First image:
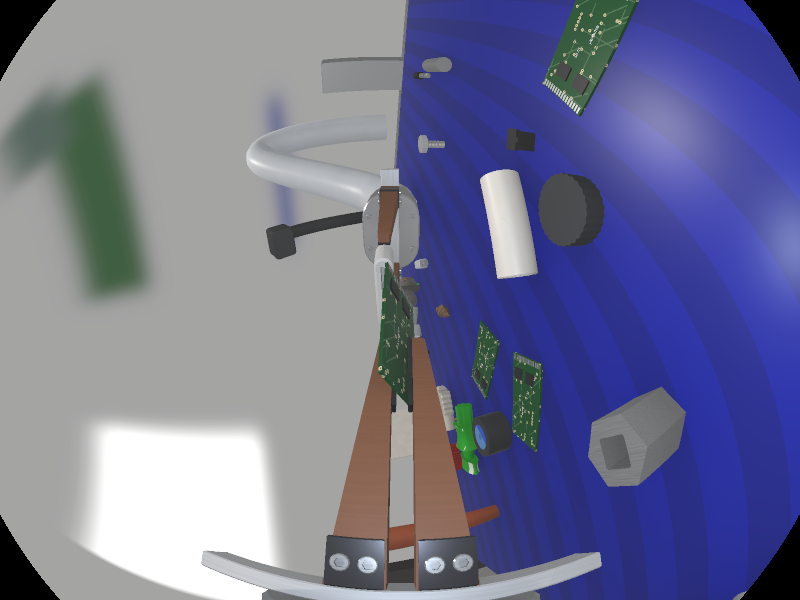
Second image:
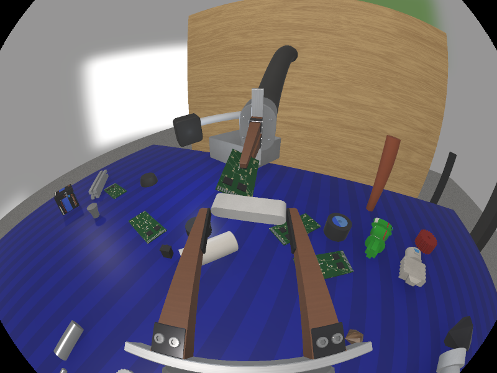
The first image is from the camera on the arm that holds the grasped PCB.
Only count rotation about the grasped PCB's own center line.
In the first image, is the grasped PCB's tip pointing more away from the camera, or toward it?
Away
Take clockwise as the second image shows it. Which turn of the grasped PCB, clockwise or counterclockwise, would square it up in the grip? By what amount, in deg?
Counterclockwise, 24 deg
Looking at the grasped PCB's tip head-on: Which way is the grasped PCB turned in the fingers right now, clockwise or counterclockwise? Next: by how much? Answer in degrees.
Clockwise, 24 deg
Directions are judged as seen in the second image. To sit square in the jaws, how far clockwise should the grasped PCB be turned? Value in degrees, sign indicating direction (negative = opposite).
-24
